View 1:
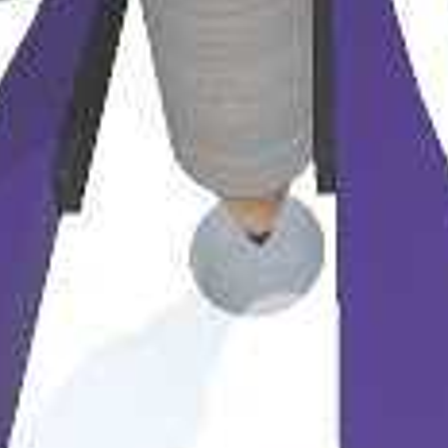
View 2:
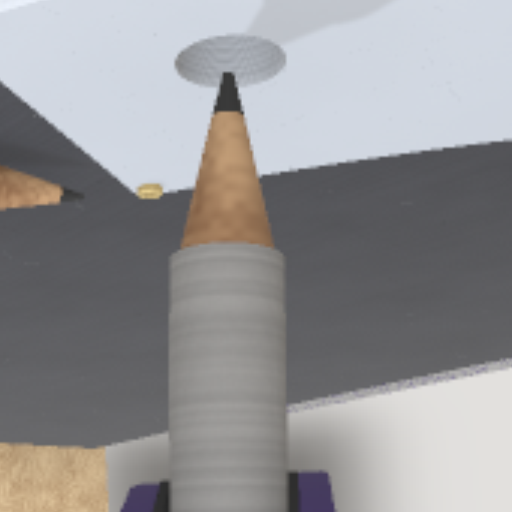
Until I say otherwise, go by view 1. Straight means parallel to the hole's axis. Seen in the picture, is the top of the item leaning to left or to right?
right
